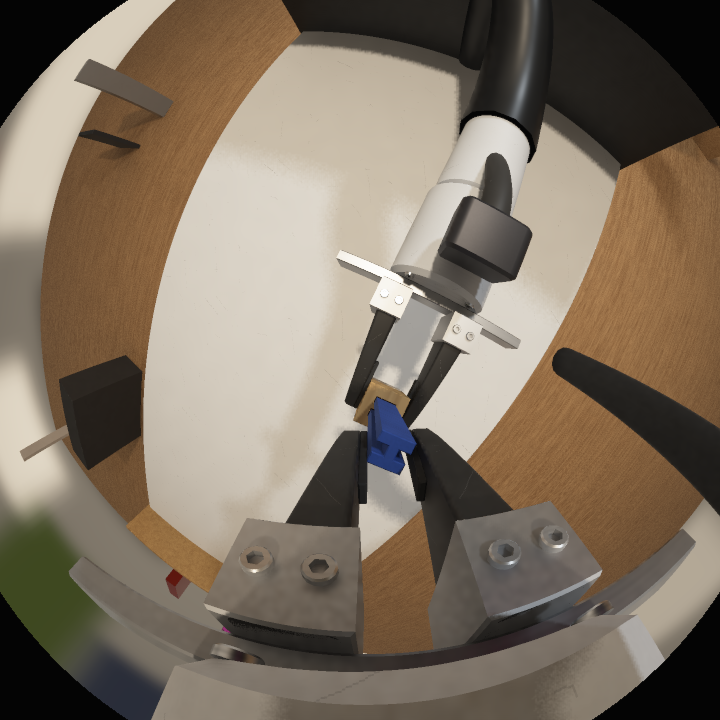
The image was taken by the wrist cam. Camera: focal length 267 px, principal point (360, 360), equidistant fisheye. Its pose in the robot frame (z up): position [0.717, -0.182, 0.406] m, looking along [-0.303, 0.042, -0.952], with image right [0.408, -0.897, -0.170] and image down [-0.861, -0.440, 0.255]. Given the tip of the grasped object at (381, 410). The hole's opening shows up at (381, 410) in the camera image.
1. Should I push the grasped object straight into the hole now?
Yes. It's lined up and straight, so push it straight in.
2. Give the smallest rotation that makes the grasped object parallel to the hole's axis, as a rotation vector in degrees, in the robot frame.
[0, 0, 0]
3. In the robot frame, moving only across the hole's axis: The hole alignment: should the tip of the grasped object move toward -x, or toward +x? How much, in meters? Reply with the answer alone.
+x, 0.0001 m
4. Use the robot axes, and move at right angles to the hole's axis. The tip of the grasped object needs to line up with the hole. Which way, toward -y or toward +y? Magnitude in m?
0.0000 m
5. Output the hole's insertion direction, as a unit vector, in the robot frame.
[-0.30, 0.00, -0.96]
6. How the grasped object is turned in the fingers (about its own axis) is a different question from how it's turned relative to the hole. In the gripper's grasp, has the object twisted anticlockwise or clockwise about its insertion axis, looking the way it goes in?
Clockwise
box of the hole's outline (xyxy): [368, 396, 395, 424]
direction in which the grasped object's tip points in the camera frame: [0.04, 0.00, 1.00]
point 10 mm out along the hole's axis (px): (382, 414)
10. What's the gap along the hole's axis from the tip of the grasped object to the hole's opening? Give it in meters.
Hard to tell from nearly end-on: about 0.0000 to 0.0060 m. A side view would settle it.
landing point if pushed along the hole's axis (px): (381, 410)
